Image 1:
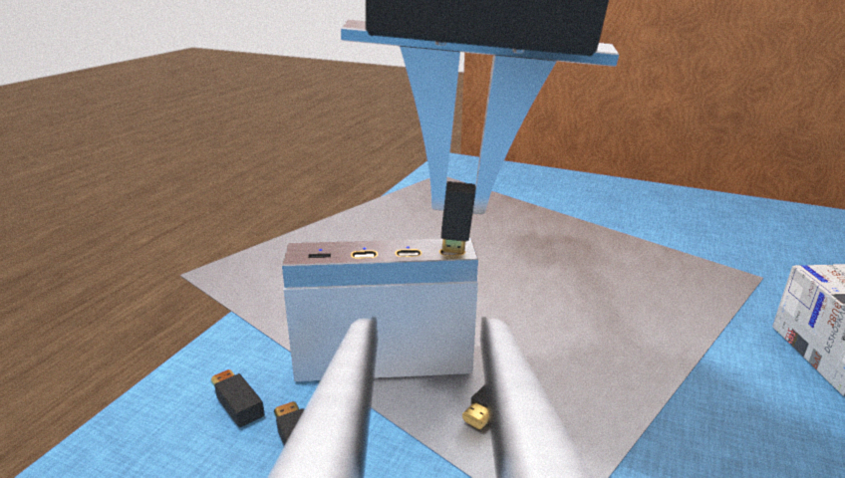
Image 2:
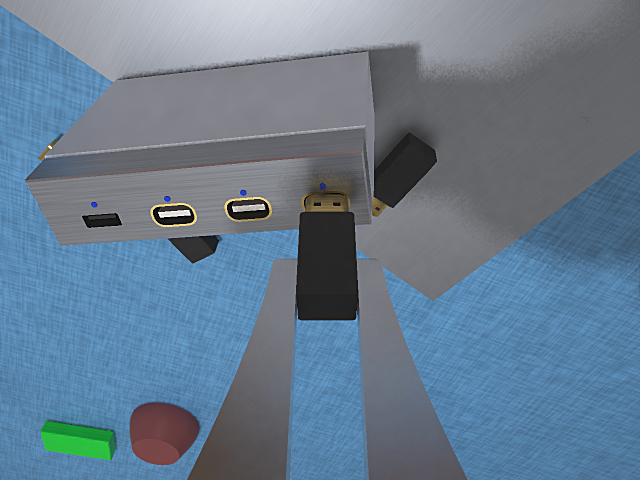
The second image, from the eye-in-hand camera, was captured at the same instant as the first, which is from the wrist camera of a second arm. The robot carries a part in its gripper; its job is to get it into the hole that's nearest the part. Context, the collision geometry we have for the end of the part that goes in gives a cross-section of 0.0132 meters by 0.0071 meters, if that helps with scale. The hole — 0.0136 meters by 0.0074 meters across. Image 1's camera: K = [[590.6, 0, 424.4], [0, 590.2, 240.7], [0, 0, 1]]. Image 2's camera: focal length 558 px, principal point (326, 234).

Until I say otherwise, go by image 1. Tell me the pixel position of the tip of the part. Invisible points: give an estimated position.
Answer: (453, 249)
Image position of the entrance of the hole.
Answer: (452, 251)
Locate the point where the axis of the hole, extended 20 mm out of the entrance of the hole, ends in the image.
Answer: (453, 219)
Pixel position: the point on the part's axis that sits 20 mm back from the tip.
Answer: (456, 219)
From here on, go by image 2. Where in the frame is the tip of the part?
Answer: (327, 202)
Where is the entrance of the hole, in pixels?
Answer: (325, 203)
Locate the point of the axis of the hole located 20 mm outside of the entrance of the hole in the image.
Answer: (320, 243)
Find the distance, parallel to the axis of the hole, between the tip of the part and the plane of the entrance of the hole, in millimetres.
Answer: 0.9 mm
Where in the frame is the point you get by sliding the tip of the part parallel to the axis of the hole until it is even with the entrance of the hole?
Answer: (327, 201)
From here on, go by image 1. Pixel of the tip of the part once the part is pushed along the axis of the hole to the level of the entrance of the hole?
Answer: (453, 250)
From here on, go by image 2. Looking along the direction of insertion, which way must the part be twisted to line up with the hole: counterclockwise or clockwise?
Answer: counterclockwise
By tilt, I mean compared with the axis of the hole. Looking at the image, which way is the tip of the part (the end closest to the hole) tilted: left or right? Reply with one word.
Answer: left
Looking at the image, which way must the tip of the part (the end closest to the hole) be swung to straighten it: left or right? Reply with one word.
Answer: right
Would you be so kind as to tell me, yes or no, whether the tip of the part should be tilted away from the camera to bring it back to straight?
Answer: Yes
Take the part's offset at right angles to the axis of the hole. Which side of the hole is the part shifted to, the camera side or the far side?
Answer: The camera side, 1.0 mm.
